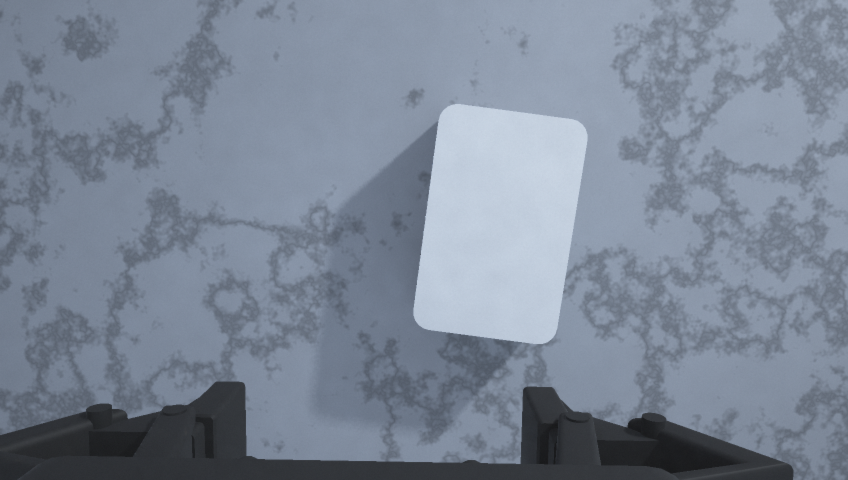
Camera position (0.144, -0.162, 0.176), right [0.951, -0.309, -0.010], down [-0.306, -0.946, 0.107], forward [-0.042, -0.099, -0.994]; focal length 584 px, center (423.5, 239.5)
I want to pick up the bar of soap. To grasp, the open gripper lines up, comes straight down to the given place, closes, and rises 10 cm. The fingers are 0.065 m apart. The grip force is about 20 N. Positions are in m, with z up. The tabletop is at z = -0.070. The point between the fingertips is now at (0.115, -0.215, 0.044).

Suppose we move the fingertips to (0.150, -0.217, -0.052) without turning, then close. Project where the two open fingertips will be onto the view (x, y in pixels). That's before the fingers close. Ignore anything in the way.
(404, 303) and (568, 306)

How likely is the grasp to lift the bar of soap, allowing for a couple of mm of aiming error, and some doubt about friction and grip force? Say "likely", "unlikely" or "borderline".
likely

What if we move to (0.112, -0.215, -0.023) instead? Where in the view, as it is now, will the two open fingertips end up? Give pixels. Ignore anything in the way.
(295, 349) and (481, 352)

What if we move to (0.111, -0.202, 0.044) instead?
(209, 381) and (486, 385)

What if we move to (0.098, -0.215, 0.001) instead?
(235, 385) and (445, 388)

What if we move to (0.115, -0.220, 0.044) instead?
(254, 446) and (527, 451)
